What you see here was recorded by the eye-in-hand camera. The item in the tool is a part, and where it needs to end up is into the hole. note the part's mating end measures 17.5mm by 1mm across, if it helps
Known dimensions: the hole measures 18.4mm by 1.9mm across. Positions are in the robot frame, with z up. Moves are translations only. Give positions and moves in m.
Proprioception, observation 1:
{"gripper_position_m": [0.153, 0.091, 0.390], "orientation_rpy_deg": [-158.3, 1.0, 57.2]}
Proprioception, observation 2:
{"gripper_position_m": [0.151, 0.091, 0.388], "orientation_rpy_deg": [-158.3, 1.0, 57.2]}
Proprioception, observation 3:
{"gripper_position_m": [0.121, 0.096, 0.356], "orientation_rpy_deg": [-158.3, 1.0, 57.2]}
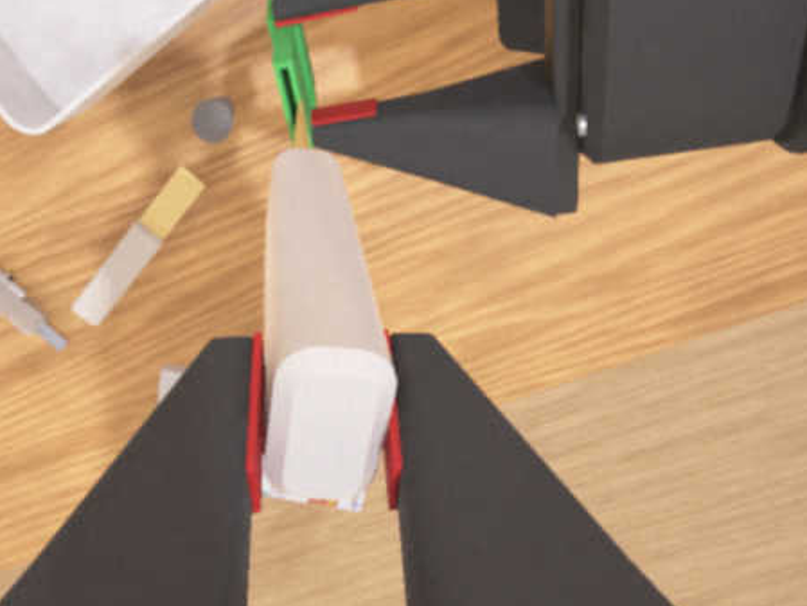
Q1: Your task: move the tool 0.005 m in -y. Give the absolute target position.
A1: [0.121, 0.091, 0.356]
